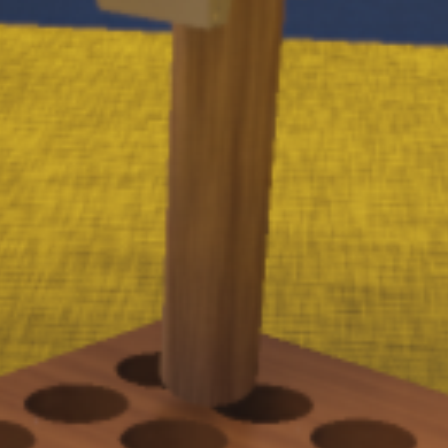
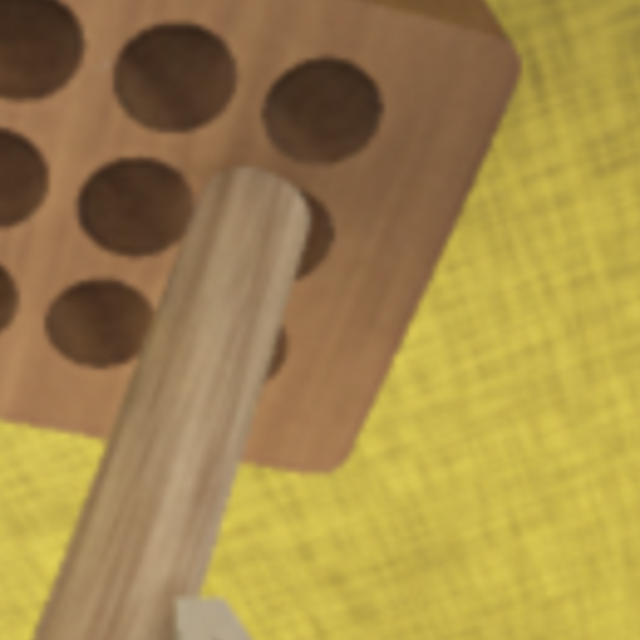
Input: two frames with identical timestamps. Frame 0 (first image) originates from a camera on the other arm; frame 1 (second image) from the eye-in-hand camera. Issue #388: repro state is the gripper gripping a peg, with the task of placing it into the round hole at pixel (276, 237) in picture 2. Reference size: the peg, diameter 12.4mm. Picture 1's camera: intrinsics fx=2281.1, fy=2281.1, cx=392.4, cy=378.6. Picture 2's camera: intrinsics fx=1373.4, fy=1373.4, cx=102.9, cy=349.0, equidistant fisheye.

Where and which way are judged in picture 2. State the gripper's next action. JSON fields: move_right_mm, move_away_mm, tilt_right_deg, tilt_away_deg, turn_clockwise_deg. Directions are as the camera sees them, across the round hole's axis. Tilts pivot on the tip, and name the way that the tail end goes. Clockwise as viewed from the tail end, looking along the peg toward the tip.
{"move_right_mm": 2.0, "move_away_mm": 6.6, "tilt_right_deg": 19, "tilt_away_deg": -6, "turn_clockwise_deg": 0}
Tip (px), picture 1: (209, 373)
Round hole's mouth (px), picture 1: (261, 403)
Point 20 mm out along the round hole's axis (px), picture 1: (267, 256)
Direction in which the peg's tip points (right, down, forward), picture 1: [-0.09, 0.74, 0.66]
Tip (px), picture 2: (253, 212)
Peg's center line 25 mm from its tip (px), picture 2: (198, 377)
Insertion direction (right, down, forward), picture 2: [-0.01, -0.61, 0.79]
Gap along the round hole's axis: 4.2 mm
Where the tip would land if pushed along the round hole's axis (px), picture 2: (249, 192)
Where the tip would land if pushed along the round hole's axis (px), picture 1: (208, 403)
